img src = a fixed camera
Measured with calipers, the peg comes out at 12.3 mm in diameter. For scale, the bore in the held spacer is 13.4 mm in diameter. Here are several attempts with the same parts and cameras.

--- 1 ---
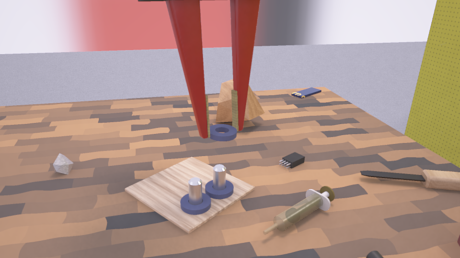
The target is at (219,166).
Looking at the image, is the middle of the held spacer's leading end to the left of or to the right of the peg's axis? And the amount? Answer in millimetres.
right, 2 mm
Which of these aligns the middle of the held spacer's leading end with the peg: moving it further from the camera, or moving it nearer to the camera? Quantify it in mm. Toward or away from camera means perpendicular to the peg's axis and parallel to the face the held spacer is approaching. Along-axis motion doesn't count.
nearer, 12 mm
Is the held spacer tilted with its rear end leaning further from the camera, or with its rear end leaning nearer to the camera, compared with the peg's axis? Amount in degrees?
0°
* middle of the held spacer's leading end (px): (221,135)
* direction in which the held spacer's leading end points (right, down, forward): [-0.05, 0.91, 0.40]
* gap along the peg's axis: 28 mm

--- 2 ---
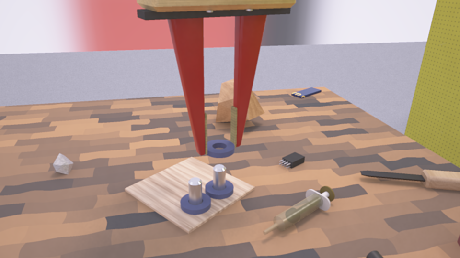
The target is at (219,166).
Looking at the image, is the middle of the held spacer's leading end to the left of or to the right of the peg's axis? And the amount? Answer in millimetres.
0 mm
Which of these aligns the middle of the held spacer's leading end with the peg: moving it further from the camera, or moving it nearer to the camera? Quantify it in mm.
0 mm
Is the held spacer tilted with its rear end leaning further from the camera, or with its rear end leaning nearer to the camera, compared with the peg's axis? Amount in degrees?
0°
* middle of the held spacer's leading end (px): (219,151)
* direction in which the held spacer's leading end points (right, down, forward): [-0.02, 0.91, 0.40]
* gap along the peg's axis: 17 mm

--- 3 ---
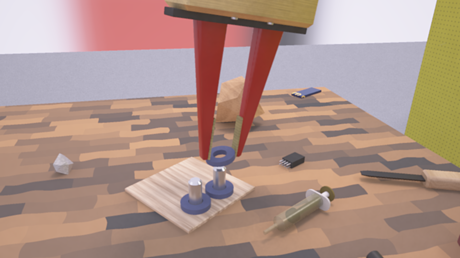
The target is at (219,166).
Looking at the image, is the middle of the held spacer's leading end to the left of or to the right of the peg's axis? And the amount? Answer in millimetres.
right, 1 mm
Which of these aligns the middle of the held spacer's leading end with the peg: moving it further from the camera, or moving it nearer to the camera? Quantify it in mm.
further, 2 mm
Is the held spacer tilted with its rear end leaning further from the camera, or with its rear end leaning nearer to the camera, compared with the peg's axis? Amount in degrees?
nearer, 4°
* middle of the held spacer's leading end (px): (220,158)
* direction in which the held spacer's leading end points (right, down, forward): [0.12, 0.87, 0.47]
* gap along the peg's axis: 10 mm

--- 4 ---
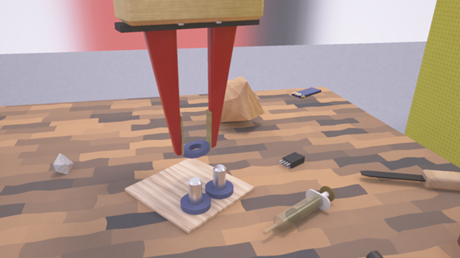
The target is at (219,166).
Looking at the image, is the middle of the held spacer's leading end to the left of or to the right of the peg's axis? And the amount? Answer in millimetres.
left, 22 mm
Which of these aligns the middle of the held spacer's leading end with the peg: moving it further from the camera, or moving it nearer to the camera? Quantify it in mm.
nearer, 23 mm
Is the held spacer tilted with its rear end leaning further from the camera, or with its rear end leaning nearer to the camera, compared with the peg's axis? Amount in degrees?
0°
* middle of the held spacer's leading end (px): (196,151)
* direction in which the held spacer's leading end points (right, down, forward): [0.16, 0.89, 0.42]
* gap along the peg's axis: 5 mm

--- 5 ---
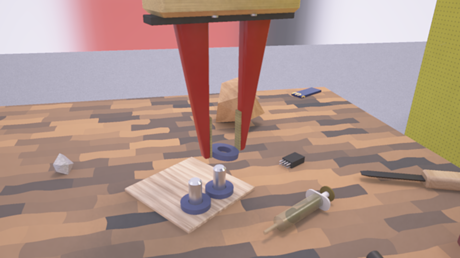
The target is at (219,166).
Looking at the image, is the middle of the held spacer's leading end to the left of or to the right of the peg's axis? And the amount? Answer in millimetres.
right, 4 mm
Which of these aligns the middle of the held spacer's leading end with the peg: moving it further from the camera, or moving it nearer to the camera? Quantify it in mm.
0 mm
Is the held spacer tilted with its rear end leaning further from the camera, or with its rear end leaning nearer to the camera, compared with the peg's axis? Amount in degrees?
further, 3°
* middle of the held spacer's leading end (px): (223,154)
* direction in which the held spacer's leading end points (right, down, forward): [-0.17, 0.92, 0.35]
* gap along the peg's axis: 13 mm

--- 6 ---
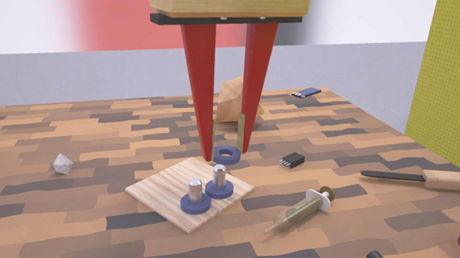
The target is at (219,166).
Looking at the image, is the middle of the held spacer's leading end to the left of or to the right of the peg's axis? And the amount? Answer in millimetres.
right, 5 mm
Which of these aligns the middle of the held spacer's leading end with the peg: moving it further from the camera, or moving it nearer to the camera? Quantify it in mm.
further, 5 mm
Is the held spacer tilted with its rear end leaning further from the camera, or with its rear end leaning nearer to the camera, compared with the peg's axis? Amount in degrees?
nearer, 1°
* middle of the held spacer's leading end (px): (225,157)
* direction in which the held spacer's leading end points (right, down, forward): [-0.08, 0.90, 0.42]
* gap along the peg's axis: 12 mm

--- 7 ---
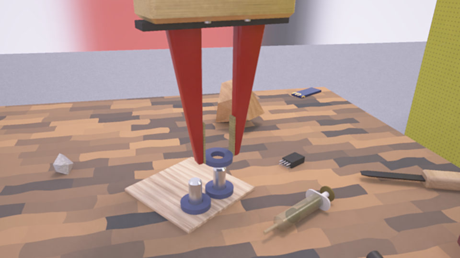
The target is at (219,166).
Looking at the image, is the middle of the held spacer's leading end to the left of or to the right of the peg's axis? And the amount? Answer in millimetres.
left, 2 mm
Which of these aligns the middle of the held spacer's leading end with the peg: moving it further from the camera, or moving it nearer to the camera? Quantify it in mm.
further, 4 mm
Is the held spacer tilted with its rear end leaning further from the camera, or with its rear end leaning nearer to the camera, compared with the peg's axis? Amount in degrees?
nearer, 3°
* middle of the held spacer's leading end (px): (217,159)
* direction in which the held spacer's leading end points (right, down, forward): [-0.05, 0.89, 0.45]
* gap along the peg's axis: 10 mm

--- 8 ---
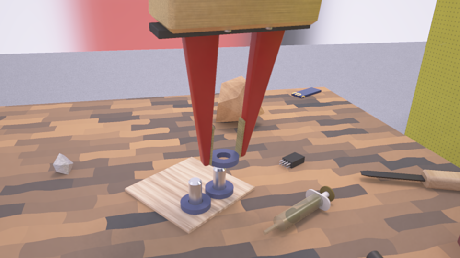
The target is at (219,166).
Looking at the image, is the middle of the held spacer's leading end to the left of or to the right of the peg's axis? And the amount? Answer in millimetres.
right, 4 mm
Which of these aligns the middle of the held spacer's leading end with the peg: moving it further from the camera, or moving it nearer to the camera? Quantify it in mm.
further, 7 mm
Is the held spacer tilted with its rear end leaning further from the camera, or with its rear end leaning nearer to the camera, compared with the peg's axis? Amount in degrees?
0°
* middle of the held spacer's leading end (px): (223,160)
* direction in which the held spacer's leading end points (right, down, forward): [-0.02, 0.91, 0.40]
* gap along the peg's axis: 11 mm
